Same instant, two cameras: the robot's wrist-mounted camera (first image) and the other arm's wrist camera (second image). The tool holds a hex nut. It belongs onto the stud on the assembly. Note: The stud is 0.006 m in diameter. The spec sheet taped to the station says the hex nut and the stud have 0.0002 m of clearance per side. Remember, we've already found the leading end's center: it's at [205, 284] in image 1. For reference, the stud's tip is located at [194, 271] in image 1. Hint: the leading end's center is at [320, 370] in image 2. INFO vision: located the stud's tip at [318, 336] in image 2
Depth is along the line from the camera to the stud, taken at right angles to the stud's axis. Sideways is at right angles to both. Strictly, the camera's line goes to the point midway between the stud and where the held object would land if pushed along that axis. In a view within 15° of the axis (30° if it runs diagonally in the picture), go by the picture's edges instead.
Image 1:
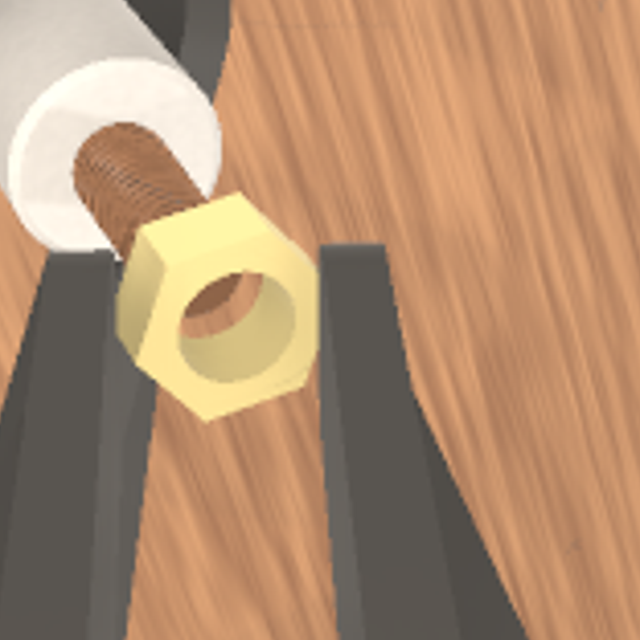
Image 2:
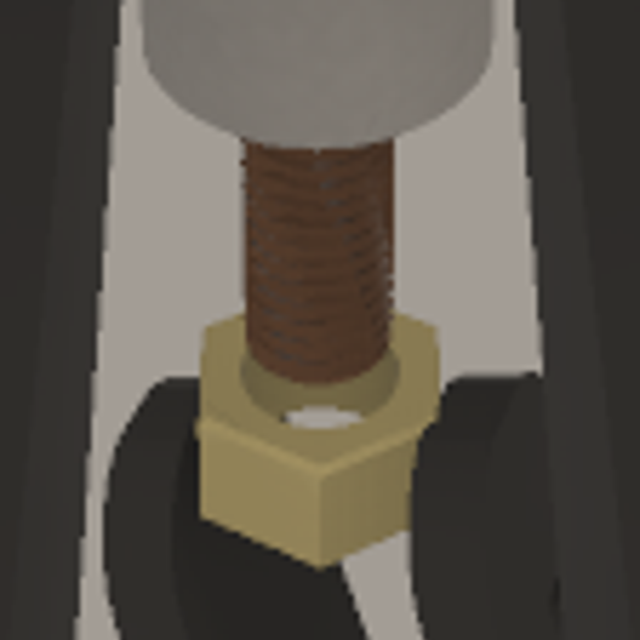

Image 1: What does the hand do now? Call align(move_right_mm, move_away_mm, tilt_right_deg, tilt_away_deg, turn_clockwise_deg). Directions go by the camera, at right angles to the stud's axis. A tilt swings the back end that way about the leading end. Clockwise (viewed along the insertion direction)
align(-0.1, 0.1, 0, 0, 0)
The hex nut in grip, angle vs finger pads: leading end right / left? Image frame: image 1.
left
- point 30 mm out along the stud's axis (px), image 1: [413, 575]
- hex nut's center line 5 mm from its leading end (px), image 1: [236, 326]
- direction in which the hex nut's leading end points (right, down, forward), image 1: [-0.31, -0.42, 0.85]
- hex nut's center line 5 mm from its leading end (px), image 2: [320, 462]
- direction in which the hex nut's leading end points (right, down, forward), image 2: [0.00, -0.88, -0.47]
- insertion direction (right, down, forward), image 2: [0.00, -0.88, -0.47]
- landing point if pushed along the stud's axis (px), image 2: [320, 334]
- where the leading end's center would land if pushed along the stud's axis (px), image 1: [194, 268]
